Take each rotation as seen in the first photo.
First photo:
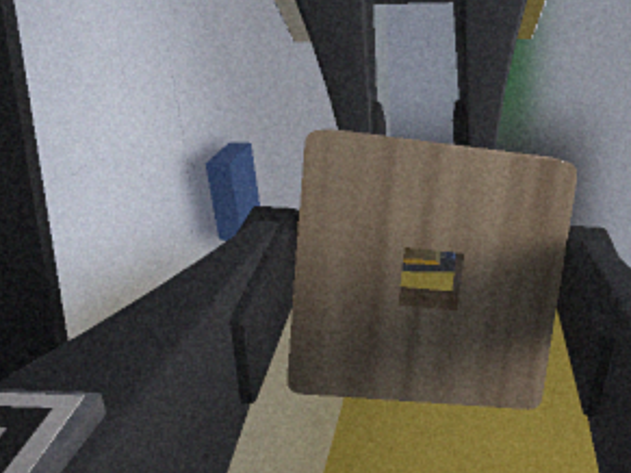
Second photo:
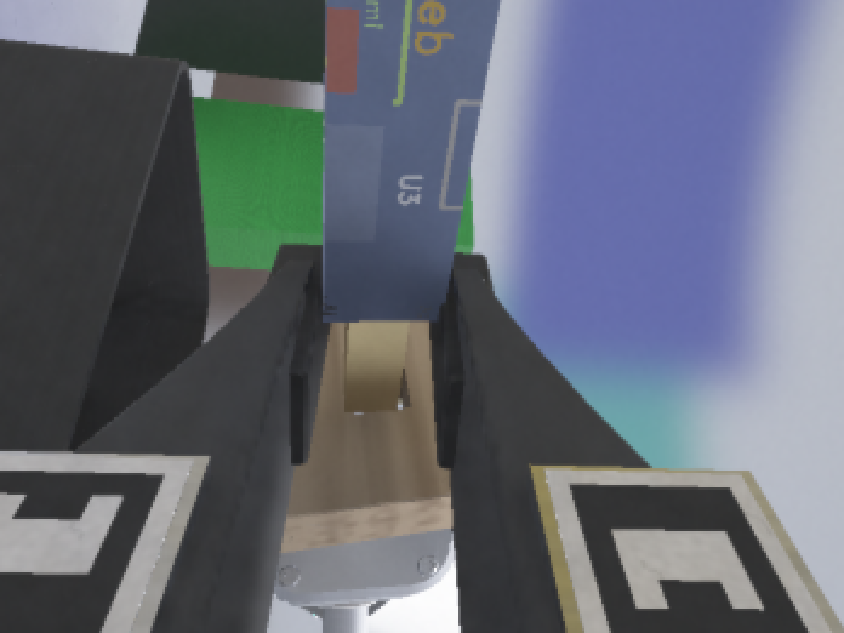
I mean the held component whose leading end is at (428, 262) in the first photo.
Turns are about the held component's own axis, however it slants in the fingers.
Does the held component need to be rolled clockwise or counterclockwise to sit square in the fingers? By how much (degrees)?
counterclockwise, 3°
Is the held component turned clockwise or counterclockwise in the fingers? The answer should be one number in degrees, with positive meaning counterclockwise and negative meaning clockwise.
-3
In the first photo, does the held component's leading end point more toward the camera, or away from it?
away
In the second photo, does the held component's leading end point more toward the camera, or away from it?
toward
